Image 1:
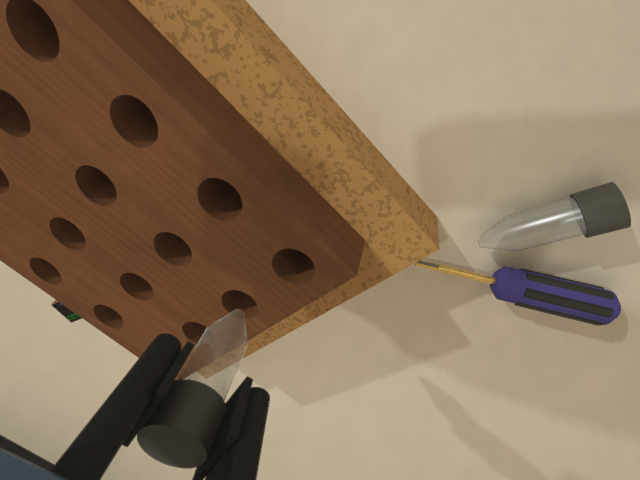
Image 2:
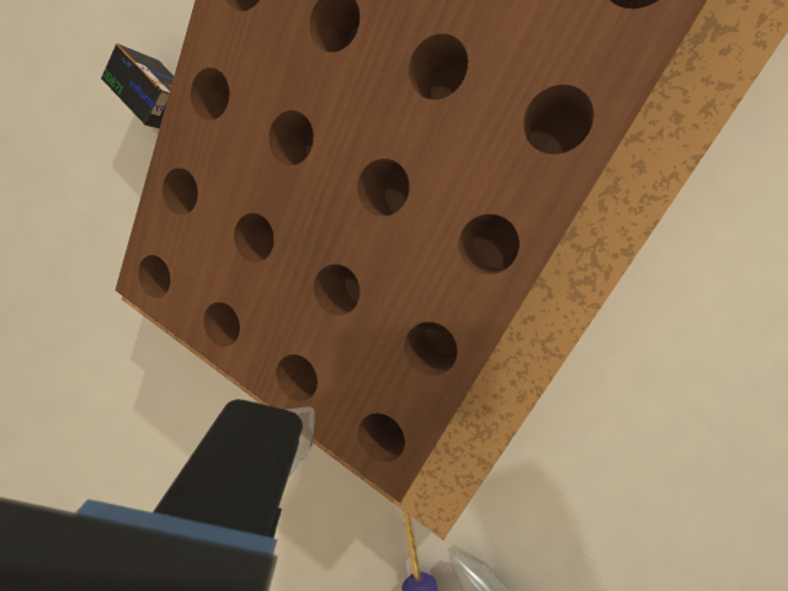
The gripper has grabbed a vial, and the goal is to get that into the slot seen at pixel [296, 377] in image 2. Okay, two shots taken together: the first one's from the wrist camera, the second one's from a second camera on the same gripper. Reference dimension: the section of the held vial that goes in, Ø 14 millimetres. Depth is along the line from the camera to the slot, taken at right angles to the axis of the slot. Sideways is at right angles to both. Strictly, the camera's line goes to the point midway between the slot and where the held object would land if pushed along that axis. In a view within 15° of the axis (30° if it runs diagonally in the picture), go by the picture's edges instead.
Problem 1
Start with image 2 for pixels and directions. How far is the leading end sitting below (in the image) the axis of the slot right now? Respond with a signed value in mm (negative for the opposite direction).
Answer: 10.8
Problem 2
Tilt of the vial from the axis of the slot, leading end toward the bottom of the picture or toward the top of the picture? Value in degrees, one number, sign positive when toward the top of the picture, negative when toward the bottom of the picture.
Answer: 7
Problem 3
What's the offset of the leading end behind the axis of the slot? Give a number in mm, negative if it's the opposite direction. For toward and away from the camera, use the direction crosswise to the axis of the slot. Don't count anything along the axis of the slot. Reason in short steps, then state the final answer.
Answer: Image 2: leading end at (309, 412), slot at (296, 377)
Image 1: leading end at (239, 312), slot at (239, 304)
Let g be the gap along the axis, d the offset away from image 2's camera, and s the offset downward in image 2
s ≈ 10.8 mm
In image 2 it looks 1.4 mm out along the axis: 0.62 g + 0.78 d - 0.05 s = 1.4
In image 1 it looks 1.3 mm across the axis (right is positive): 0.72 d + 0.69 s = 1.3
Solving: g = 13.9 mm, d = -8.5 mm
Final answer: -8.5
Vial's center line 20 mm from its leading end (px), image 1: (216, 357)
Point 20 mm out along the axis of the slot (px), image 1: (216, 344)
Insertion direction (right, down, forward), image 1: [0.23, -0.55, 0.80]
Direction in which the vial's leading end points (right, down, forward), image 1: [0.14, -0.49, 0.86]
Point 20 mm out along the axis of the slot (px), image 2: (256, 400)
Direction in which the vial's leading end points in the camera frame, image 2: [0.25, -0.21, 0.94]
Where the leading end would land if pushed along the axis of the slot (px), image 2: (333, 395)
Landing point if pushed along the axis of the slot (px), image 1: (254, 286)
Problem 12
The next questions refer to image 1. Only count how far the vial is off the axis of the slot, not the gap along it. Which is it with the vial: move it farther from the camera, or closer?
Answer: Move it farther from the camera, 13.8 mm.
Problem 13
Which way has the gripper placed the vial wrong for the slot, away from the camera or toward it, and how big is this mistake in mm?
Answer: Toward the camera, 13.8 mm.
